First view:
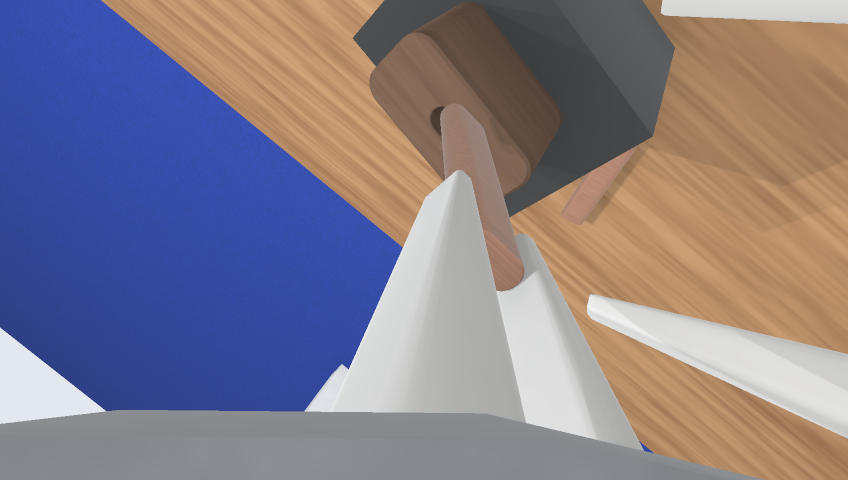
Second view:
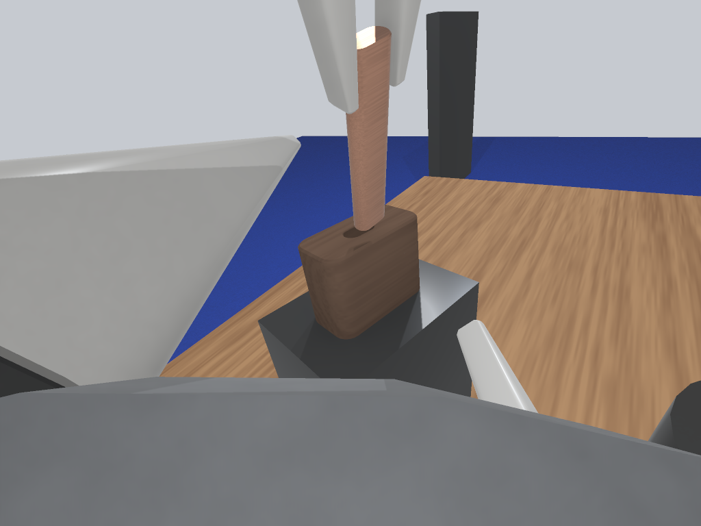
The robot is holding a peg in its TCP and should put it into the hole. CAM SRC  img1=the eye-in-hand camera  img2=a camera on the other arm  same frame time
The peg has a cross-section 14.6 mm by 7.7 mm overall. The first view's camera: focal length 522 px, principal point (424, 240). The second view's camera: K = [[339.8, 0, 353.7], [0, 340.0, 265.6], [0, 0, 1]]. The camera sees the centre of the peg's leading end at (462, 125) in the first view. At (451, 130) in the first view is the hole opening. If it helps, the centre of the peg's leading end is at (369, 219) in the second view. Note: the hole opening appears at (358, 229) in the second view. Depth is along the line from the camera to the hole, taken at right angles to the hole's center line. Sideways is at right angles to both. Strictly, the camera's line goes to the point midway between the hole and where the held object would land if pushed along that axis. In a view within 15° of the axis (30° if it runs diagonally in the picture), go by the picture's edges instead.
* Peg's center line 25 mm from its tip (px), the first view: (469, 160)
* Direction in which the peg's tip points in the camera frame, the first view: [0.00, -0.52, 0.85]
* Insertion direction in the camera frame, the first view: [0.42, -0.55, 0.73]
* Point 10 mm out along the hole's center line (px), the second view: (355, 208)
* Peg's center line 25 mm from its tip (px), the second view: (368, 172)
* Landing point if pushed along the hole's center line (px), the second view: (371, 235)
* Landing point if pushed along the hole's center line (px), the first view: (471, 115)
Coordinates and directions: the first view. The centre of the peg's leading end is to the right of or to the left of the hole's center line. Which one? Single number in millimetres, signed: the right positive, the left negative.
1
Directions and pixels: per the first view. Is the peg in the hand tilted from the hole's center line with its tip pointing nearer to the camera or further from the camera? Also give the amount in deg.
20.2 degrees further
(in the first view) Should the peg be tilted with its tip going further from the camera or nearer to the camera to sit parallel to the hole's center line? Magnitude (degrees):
20.2 degrees nearer
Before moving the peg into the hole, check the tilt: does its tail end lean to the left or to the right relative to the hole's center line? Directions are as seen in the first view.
Right
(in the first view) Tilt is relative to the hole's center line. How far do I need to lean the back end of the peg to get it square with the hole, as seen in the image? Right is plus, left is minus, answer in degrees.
-15.7°
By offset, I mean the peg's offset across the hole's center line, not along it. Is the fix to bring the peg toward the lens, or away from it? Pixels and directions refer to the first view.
Away from the lens, 8 mm.
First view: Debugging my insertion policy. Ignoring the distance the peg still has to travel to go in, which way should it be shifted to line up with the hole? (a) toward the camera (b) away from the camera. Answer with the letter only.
b
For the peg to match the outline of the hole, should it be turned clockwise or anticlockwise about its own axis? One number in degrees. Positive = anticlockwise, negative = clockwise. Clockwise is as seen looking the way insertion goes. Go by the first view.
0.0
